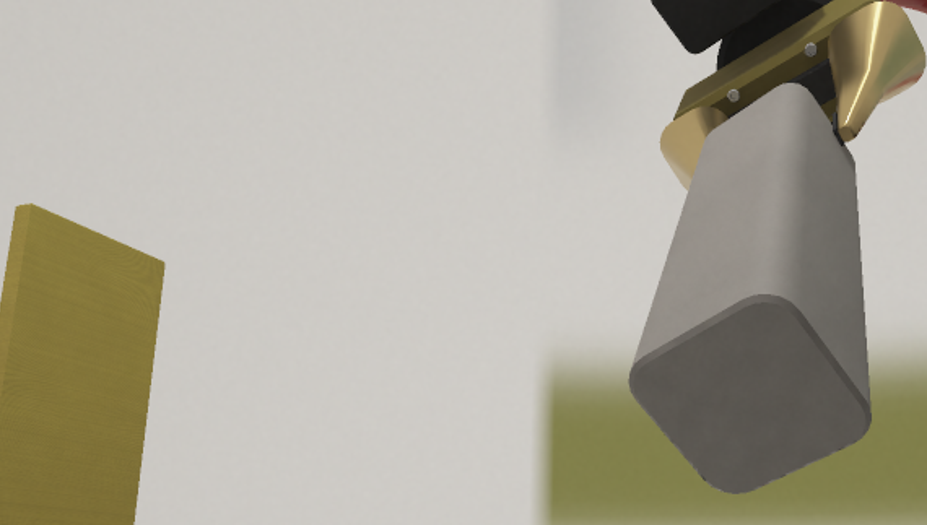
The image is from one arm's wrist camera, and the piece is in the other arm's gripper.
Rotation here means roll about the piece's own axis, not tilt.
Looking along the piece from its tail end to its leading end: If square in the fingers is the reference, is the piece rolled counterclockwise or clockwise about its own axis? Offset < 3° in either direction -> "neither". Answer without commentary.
Clockwise

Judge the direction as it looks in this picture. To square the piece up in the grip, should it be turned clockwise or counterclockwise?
Clockwise
